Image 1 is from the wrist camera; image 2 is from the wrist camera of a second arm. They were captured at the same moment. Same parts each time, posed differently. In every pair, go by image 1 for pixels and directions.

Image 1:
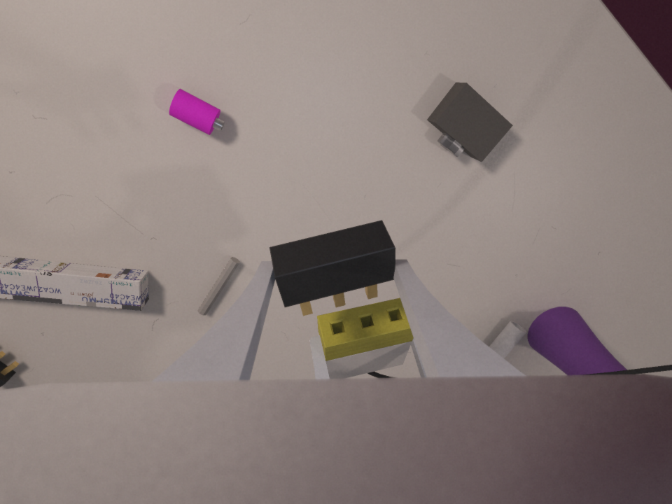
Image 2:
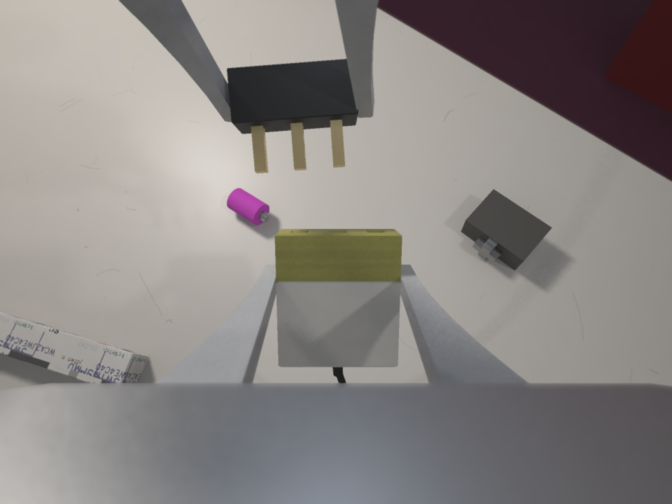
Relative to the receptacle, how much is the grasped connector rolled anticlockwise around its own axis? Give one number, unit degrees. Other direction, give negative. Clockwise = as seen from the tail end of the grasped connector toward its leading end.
0
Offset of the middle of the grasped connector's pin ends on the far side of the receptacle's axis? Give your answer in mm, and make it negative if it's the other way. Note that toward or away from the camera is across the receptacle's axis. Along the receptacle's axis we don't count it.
-3.6
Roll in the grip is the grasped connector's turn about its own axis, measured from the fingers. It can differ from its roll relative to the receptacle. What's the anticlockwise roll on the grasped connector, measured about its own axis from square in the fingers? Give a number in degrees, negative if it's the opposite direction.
+12
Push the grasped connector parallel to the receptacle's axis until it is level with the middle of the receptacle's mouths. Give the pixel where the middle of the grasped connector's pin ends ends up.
(338, 325)
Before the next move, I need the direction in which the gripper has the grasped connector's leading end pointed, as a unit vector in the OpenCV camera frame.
[0.10, 0.66, 0.75]

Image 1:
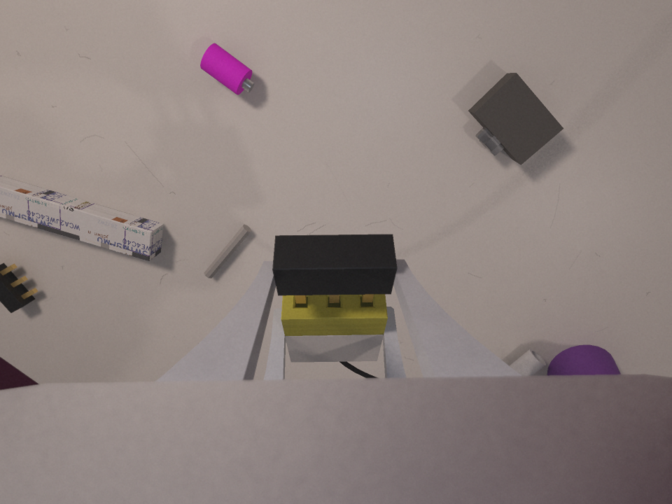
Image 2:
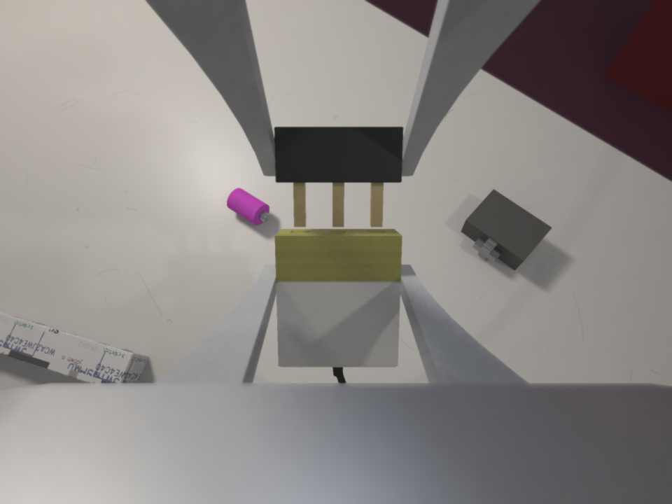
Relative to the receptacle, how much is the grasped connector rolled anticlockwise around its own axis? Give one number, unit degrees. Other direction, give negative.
0
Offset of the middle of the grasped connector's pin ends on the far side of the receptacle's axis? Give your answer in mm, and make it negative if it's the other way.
0.0
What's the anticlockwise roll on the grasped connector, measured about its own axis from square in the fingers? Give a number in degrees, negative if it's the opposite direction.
0
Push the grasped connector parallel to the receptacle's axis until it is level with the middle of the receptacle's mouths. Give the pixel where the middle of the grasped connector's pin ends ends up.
(334, 300)
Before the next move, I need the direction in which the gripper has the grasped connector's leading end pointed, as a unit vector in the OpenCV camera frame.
[0.00, 0.57, 0.82]
